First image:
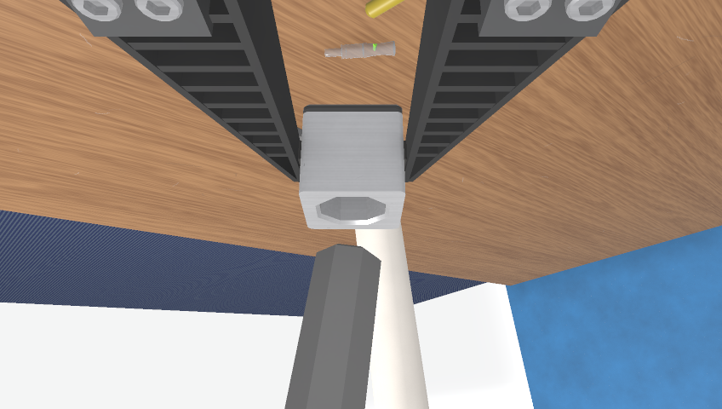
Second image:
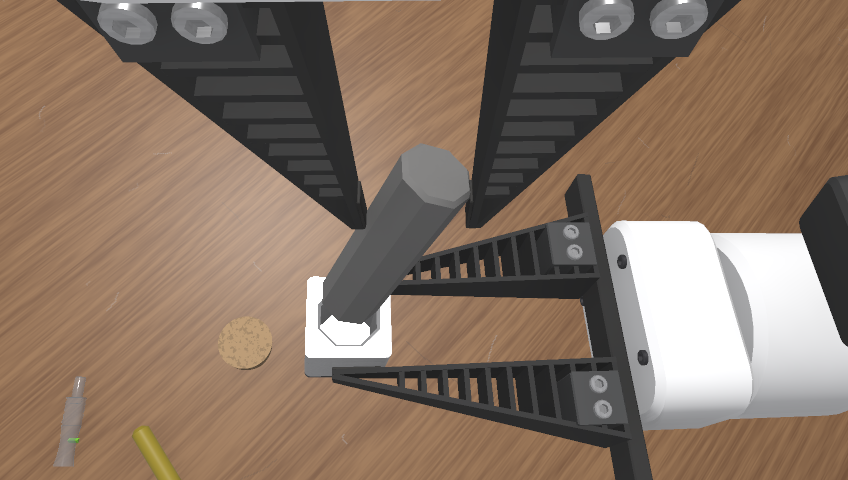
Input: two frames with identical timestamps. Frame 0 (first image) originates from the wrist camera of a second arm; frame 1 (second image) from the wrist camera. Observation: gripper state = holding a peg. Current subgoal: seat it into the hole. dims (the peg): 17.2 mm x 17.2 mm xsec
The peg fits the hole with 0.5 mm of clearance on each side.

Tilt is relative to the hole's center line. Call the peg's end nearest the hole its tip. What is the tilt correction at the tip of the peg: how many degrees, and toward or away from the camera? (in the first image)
14° toward the camera
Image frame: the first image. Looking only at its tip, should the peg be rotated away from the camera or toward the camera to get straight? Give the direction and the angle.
Toward the camera, 14°
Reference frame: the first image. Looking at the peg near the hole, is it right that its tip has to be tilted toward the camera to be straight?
Yes
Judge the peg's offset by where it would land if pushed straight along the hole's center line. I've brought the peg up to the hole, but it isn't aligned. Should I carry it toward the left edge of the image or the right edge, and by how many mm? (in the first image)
The right edge, 1.0 mm
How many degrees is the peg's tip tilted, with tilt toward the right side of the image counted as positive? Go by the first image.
7°
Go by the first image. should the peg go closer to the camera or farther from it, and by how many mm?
closer to the camera, 1.1 mm
